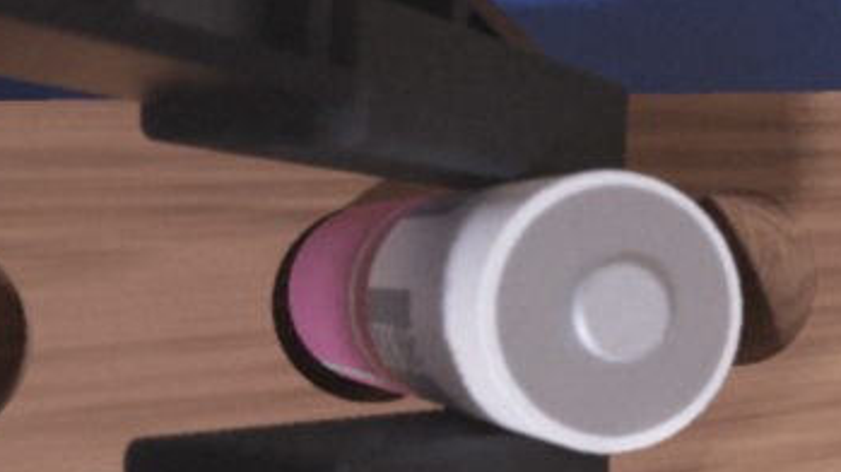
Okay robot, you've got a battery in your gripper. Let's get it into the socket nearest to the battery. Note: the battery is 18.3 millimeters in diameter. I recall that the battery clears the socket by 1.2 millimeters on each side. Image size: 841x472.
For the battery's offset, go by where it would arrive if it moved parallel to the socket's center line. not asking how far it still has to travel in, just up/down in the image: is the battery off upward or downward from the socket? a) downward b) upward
b
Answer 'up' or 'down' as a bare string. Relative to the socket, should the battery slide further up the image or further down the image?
down
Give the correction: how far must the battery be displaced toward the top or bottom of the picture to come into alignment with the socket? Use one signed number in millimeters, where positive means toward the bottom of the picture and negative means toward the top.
+1.2 mm
